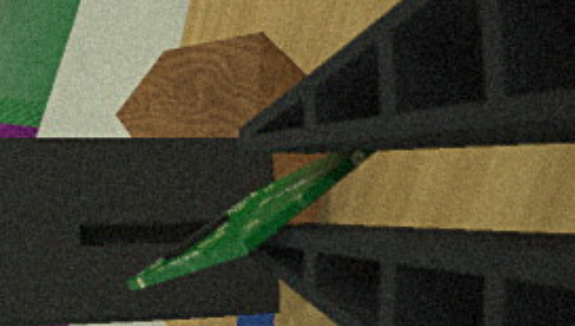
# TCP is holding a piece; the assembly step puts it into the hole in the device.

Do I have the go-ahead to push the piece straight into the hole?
Not yet. Tilt the piece's back end 6° toward the bottom of the picture and 5° toward the viewer, pivoting on its leading end. Turn it 31° clockwise, as seen from its back end. Move the piece 2 mm toward the top of the picture. Then push it straight in.
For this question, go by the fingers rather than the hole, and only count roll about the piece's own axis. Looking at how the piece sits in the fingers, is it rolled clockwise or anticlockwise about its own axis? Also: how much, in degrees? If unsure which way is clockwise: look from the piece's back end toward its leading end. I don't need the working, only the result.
Anticlockwise, 31°
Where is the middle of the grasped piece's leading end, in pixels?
x=195, y=240
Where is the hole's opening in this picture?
x=158, y=232
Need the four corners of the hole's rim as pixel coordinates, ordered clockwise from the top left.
x=80, y=224, x=231, y=220, x=232, y=240, x=81, y=245
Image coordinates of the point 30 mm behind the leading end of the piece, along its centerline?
x=290, y=199
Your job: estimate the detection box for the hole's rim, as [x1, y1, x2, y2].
[80, 220, 232, 245]
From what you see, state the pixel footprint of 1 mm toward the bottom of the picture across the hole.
5.5
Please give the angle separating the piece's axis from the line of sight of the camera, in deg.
25°
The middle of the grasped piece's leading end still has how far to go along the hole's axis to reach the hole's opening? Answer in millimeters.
20 mm
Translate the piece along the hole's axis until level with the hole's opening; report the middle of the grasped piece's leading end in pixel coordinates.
x=159, y=245
